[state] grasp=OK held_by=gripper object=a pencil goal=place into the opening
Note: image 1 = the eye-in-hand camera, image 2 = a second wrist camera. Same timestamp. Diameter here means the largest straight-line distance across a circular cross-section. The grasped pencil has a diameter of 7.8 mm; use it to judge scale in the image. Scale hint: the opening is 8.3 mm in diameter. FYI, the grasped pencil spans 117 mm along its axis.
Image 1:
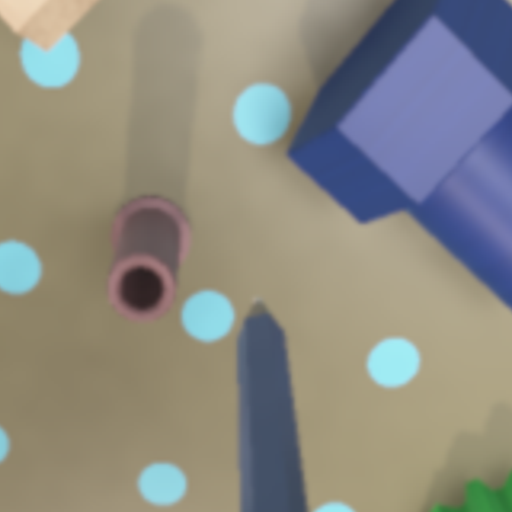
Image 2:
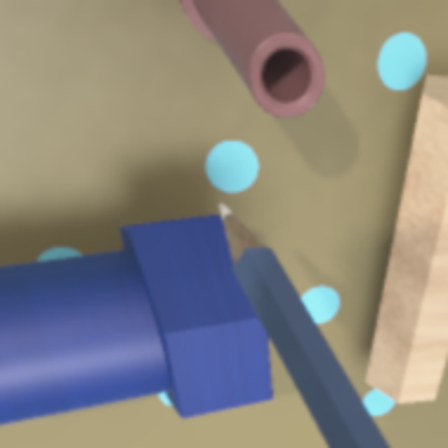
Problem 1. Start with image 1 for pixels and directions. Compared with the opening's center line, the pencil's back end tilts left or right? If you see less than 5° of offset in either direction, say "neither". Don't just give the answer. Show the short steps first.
Leading end at (258, 298)
50 mm back along its center line: (266, 415)
If it were straight, that would be at (271, 416)
The difference has a component of 5.0 px left
At about 7.41 px/mm, that's 5.0 / 7.41 = 0.7 mm
Its back end leans asin(0.7 / 50) = 1° that way, so its leading end points right
Answer: neither

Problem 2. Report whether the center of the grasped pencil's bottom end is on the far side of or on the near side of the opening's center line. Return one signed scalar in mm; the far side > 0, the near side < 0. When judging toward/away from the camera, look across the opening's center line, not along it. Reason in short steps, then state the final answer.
Image 1: leading end at (258, 298), opening at (141, 289)
Image 2: leading end at (221, 205), opening at (288, 78)
Let g be the gap along the axis, d the offset away from image 1's camera, and s the offset to the right in image 1
s ≈ 20.9 mm
In image 1 it looks -2.4 mm out along the axis: 0.31 g + 0.94 d - 0.16 s = -2.4
In image 2 it looks 7.0 mm out along the axis: 0.47 g - 0.88 d + 0.04 s = 7.0
Solving: g = 9.3 mm, d = -2.1 mm
Answer: -2.1
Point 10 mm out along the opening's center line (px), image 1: (138, 307)
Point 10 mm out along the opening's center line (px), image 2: (309, 107)
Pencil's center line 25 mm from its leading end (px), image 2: (271, 293)
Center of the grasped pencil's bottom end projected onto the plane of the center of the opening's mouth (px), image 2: (205, 176)
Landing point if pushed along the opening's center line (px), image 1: (256, 282)
